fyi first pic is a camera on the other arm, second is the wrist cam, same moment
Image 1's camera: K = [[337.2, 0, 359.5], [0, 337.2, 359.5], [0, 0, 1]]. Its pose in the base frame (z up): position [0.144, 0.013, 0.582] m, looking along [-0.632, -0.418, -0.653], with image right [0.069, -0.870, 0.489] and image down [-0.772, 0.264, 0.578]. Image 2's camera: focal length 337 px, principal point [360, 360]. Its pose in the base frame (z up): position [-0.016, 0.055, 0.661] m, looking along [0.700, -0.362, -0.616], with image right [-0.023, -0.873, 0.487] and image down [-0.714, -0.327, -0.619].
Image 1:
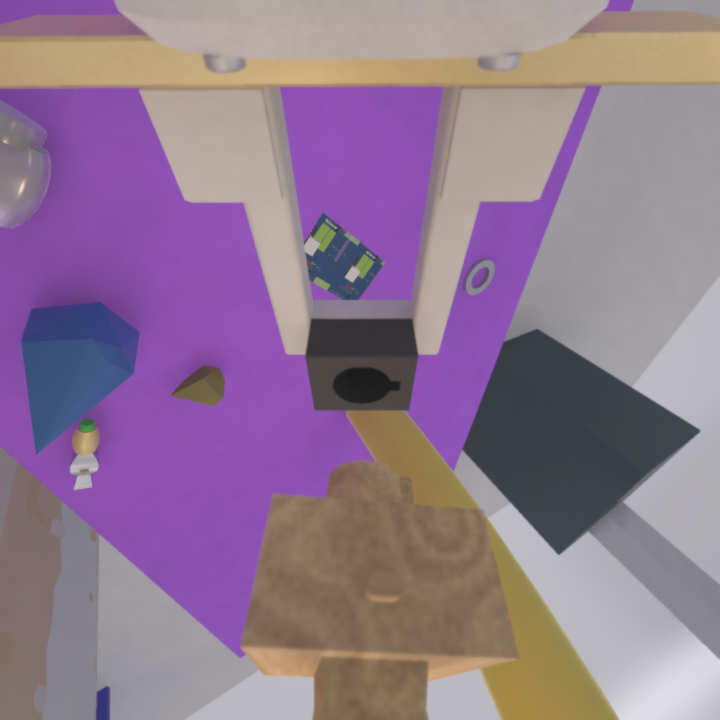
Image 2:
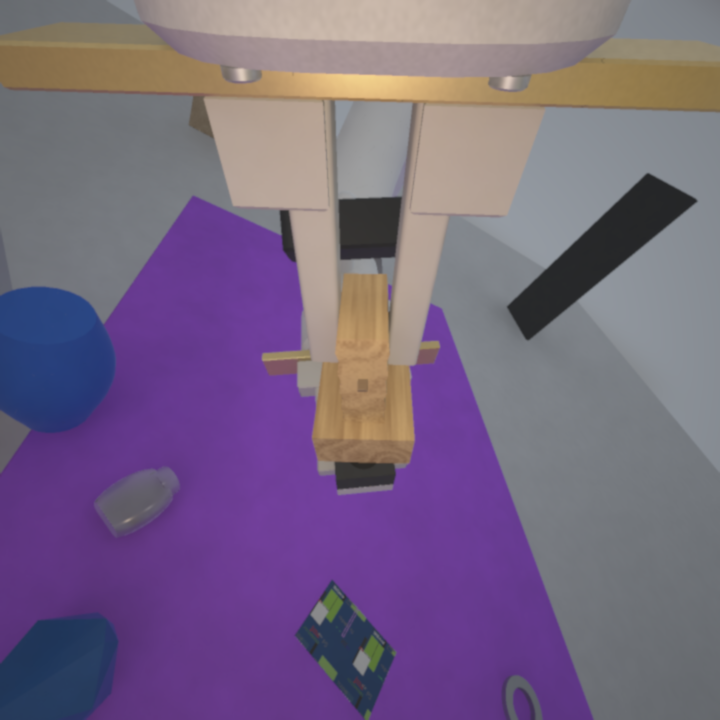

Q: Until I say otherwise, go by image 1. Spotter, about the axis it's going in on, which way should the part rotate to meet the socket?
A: Counterclockwise
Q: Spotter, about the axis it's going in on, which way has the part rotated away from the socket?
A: Clockwise
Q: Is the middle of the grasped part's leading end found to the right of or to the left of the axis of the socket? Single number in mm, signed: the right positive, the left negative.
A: 0.4
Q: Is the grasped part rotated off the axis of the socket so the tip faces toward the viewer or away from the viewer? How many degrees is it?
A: 3° away
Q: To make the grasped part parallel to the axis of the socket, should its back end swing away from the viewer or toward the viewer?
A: away
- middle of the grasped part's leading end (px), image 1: [363, 478]
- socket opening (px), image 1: [361, 386]
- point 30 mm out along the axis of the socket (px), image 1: [361, 483]
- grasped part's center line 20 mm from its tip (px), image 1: [362, 571]
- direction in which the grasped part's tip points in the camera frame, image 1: [0.02, -0.69, 0.73]
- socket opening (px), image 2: [363, 453]
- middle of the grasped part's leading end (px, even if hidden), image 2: [365, 430]
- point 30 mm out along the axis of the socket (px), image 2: [364, 427]
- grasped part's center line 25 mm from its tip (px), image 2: [364, 400]
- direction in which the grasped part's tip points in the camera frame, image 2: [0.02, 0.65, 0.76]
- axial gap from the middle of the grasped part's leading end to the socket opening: 28.3 mm
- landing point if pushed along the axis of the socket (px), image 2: [364, 454]
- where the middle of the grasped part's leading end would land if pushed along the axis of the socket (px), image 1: [363, 387]
